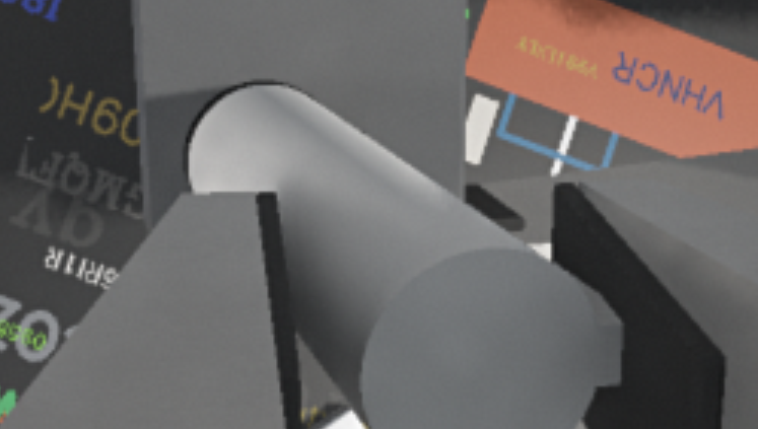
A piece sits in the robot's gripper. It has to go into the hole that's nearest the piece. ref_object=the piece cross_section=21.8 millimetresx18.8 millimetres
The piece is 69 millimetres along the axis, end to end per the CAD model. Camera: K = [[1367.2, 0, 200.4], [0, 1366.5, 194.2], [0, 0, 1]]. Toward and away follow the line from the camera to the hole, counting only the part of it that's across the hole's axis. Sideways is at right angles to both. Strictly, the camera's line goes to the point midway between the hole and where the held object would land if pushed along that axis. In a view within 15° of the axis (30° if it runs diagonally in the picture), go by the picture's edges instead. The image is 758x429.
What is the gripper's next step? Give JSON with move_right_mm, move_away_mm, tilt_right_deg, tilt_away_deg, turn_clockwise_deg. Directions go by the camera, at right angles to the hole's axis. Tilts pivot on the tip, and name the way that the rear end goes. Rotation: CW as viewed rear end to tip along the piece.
{"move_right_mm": -0.1, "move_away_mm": 0.0, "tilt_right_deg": -8, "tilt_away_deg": -1, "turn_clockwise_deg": 0}
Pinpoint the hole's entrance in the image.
[261, 157]
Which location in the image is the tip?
[264, 160]
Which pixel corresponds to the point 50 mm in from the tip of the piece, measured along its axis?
[399, 290]
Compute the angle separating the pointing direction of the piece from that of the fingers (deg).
12°
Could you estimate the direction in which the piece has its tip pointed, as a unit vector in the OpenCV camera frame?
[-0.19, -0.25, 0.95]
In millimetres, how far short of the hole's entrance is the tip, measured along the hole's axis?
1.9 mm
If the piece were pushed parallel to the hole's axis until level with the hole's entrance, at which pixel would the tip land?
[262, 156]
